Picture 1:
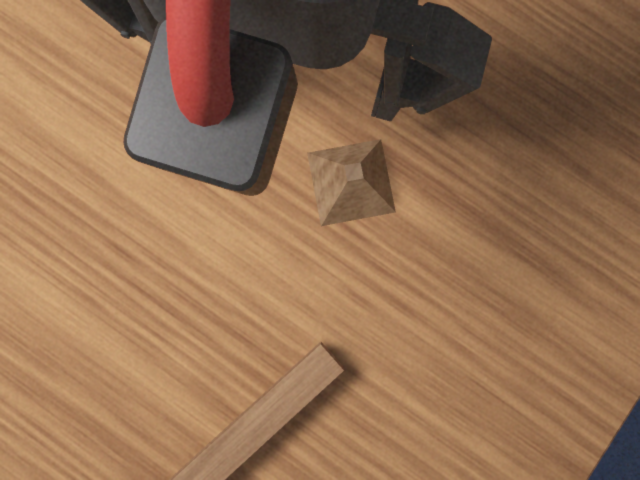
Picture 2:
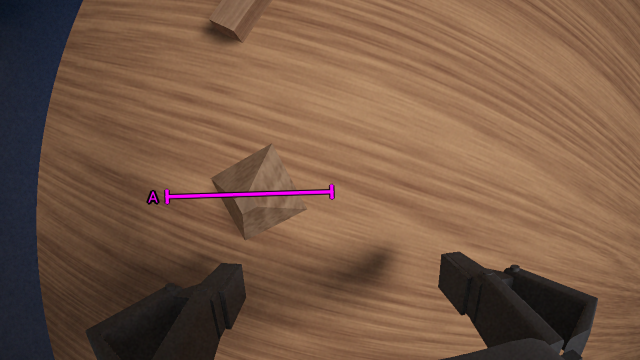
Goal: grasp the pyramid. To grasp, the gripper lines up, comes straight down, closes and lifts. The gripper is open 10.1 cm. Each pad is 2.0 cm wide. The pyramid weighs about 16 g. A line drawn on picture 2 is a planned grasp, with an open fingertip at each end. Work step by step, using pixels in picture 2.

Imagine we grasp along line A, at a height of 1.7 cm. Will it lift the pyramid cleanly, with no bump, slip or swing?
Open fingertips: (167, 196) and (331, 191)
Way in: clear.
The fingers overlap it by 1.4 cm from their tips.
They meet a corner or a slope.
That's too steep for friction to hold.
Answer: No.
